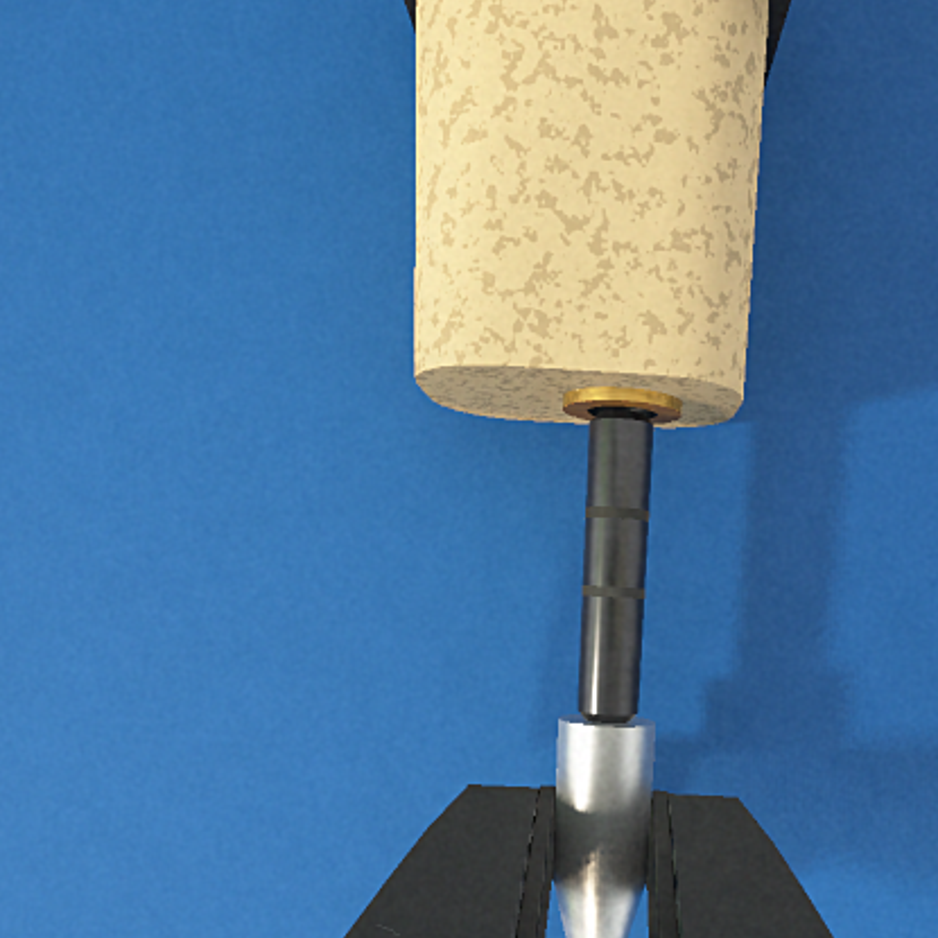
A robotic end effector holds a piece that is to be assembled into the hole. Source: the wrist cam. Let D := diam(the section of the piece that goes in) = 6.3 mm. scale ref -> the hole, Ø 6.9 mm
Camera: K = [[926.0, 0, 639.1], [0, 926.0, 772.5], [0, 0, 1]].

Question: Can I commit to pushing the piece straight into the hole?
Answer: Yes. It's lined up and straight, so guide it straight in.
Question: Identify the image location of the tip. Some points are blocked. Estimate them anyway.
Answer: (622, 414)
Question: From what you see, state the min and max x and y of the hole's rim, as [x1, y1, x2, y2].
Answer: [587, 405, 657, 419]
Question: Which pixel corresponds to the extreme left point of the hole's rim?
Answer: (586, 410)
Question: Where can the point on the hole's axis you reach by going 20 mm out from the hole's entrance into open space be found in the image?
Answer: (613, 620)
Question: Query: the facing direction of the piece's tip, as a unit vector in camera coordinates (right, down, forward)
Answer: [0.05, -0.98, -0.18]
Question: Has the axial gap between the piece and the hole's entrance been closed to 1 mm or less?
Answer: yes
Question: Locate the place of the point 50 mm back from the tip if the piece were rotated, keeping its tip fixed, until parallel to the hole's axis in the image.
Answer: (600, 905)
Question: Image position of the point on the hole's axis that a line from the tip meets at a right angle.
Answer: (622, 414)
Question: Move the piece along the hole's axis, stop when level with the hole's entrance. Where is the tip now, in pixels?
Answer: (622, 412)
